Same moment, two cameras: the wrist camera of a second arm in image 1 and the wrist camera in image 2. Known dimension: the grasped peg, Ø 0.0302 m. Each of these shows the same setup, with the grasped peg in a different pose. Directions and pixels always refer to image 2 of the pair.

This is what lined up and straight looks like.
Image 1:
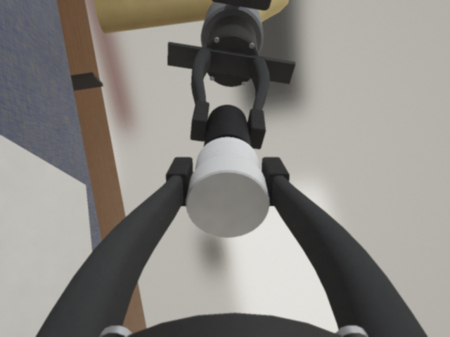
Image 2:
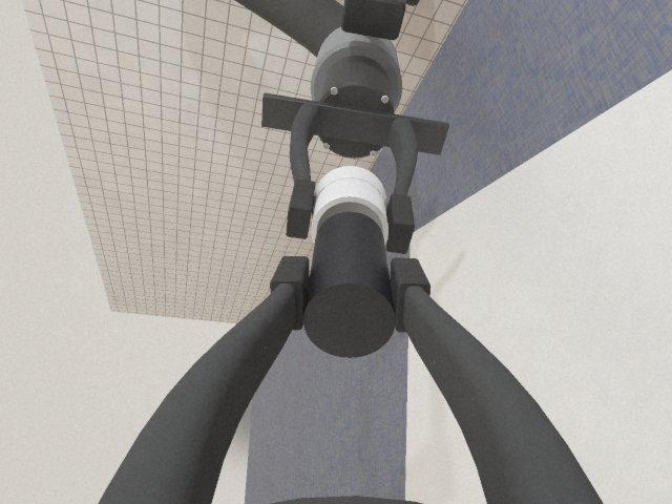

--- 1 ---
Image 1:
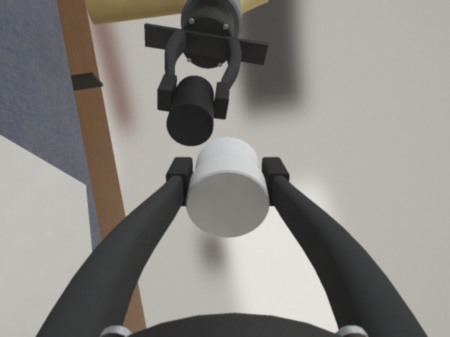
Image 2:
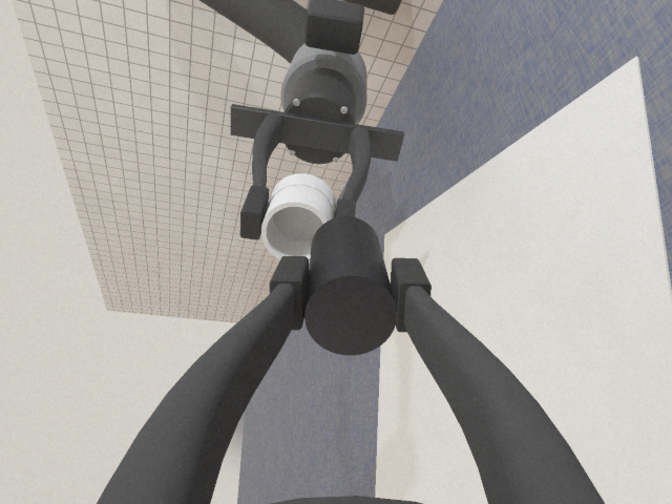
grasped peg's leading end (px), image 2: (345,248)
